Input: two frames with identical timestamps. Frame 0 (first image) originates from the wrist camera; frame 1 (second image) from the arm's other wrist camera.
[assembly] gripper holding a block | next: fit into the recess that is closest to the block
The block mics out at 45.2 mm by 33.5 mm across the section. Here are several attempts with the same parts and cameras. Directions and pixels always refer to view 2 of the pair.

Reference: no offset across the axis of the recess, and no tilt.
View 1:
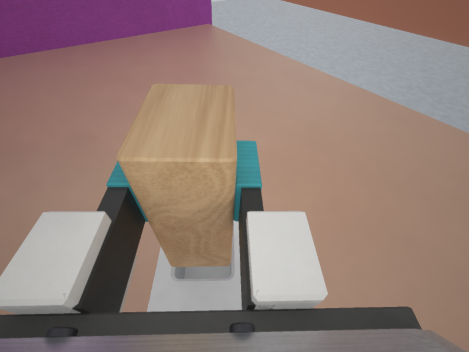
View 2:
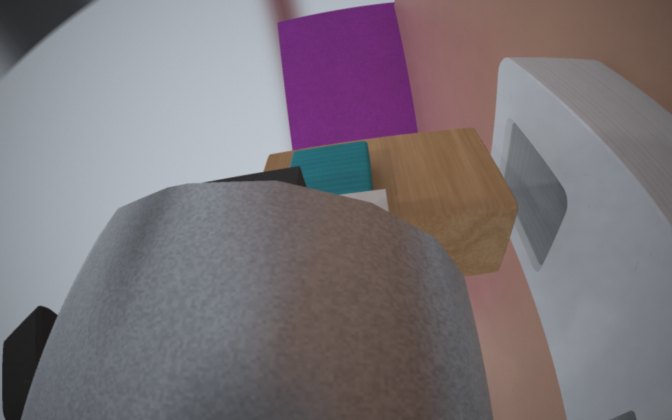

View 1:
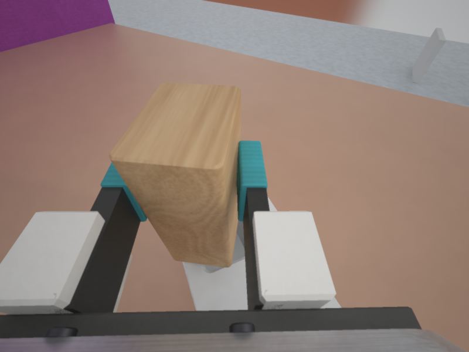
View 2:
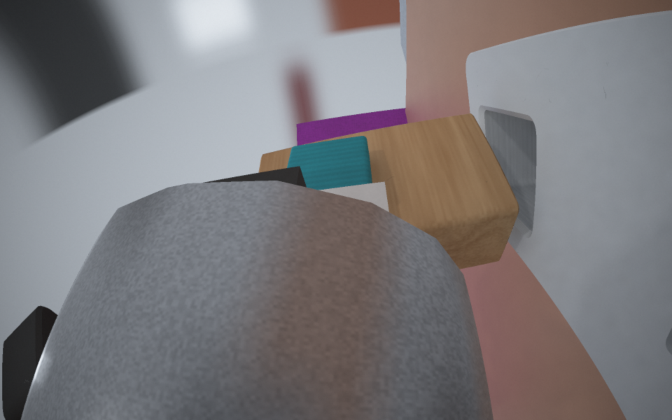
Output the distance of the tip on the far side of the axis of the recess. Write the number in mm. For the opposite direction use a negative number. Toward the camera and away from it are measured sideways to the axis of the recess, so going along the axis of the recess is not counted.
1.1

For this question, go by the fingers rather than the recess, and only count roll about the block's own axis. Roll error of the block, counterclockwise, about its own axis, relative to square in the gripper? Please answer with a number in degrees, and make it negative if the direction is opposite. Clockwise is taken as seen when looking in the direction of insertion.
-9

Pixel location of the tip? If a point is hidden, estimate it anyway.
[488, 185]

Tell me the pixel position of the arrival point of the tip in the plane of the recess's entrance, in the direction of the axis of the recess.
[504, 184]
